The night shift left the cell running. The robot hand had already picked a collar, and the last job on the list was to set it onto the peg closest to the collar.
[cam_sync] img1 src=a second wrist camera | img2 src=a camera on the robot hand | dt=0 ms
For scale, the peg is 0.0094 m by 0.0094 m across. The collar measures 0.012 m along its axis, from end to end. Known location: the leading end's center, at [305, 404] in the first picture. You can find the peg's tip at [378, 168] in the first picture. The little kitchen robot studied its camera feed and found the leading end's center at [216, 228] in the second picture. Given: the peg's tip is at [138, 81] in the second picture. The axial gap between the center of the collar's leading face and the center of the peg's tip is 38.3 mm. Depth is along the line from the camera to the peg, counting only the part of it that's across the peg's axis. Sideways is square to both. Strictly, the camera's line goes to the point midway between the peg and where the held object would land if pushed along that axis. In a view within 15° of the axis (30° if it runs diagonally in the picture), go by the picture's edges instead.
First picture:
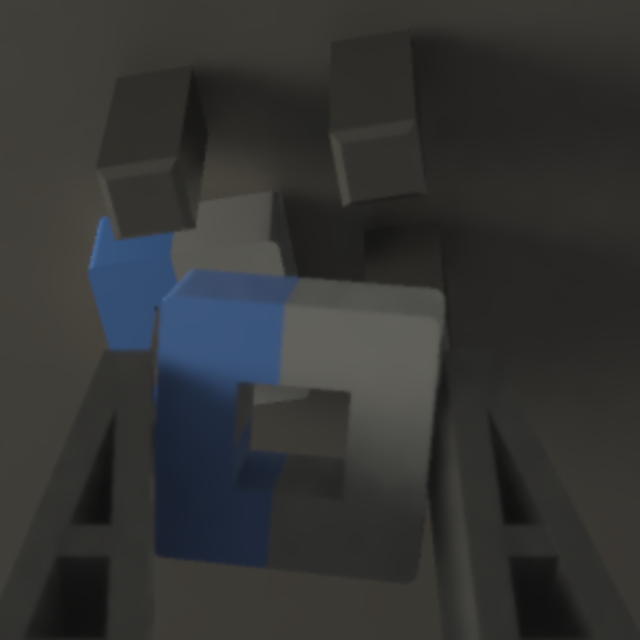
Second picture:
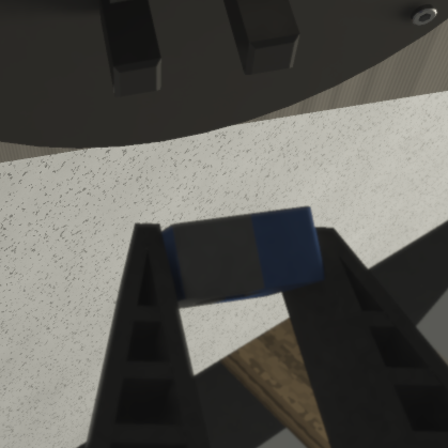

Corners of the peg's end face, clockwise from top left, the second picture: [119, 72], [156, 66], [156, 90], [120, 96]
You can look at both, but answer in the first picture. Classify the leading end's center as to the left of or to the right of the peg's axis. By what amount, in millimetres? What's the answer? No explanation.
7 mm left
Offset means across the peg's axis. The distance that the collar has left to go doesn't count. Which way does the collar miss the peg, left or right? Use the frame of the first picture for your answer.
left
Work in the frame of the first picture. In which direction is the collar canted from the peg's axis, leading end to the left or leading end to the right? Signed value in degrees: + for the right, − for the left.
4.8
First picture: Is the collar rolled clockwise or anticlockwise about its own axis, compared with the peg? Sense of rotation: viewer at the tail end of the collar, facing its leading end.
Clockwise
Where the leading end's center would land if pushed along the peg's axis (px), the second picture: [177, 66]
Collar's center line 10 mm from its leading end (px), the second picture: [226, 283]
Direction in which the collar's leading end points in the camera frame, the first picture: [0.16, -0.28, 0.95]
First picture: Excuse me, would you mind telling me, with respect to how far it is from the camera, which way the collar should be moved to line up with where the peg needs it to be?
Nearer the camera
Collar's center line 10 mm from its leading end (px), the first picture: [293, 433]
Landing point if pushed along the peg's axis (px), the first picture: [312, 198]
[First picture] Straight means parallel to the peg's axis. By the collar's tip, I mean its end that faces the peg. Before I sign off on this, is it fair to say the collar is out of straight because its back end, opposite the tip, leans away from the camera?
No
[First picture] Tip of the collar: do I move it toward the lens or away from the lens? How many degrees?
Toward the lens, 21.6°
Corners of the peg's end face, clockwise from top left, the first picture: [340, 143], [407, 133], [416, 192], [350, 202]
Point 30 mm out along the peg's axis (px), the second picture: [163, 204]
